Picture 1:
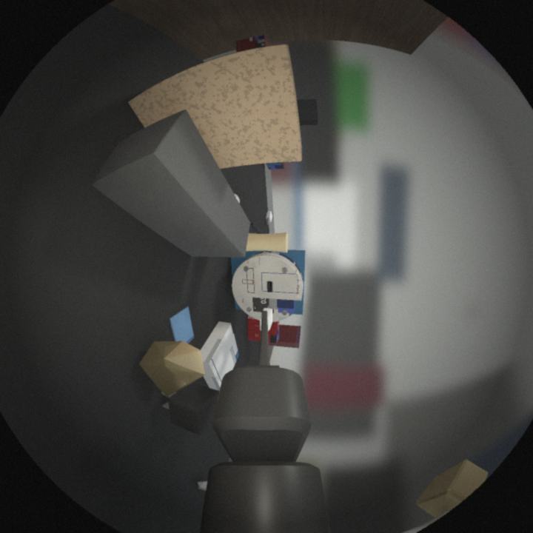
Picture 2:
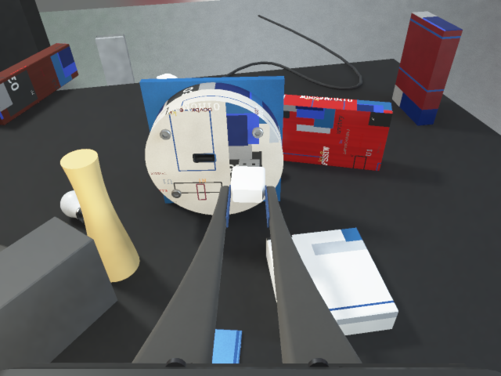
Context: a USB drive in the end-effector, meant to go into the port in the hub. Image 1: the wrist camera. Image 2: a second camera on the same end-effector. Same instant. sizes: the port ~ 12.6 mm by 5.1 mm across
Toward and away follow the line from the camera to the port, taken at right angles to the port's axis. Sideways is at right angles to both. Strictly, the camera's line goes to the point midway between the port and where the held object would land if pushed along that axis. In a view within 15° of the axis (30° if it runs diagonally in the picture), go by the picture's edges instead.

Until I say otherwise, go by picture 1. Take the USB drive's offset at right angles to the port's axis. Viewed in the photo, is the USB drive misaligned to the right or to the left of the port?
Right
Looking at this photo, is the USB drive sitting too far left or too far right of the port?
It's sitting too far right.
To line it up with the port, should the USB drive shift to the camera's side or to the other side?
the camera's side
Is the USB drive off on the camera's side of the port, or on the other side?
the other side
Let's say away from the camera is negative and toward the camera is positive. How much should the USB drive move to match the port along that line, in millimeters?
+24.8 mm
